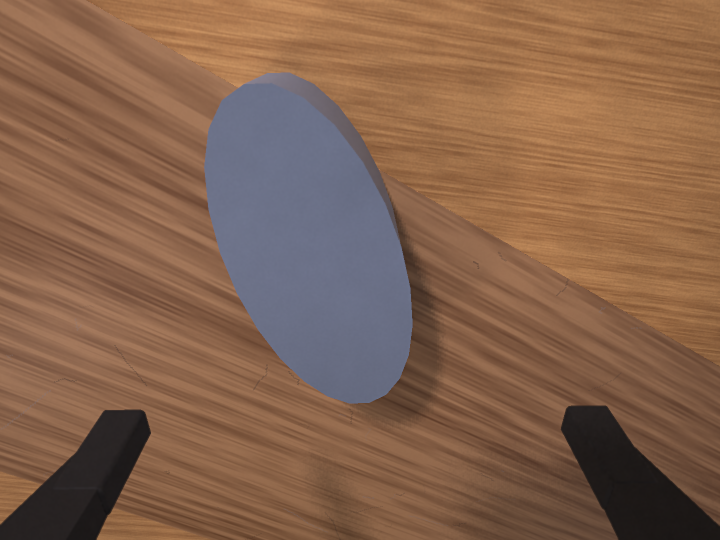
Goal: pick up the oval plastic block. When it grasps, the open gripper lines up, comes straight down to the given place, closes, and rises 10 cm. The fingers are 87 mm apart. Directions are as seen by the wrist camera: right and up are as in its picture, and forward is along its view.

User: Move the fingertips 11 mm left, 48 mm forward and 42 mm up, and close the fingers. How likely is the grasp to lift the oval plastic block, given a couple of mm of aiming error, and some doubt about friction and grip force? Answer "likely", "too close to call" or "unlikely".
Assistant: likely
